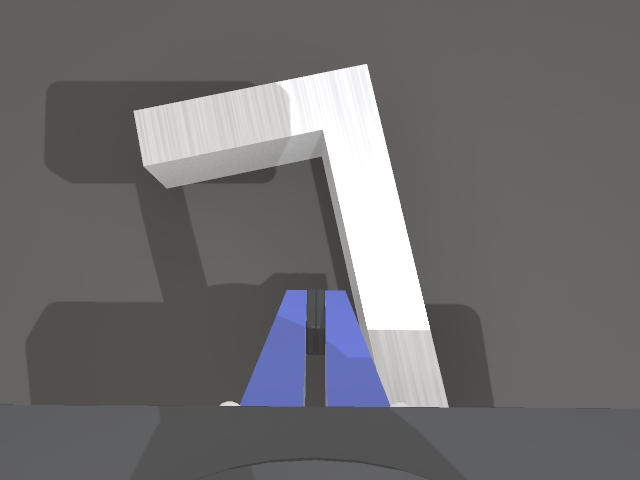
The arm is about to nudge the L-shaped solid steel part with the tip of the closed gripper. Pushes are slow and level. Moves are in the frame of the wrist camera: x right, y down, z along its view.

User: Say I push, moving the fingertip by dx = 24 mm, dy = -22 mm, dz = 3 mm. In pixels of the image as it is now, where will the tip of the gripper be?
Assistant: (395, 228)

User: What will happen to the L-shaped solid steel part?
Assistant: It slides, and turns counterclockwise by about 25° (seen from above).
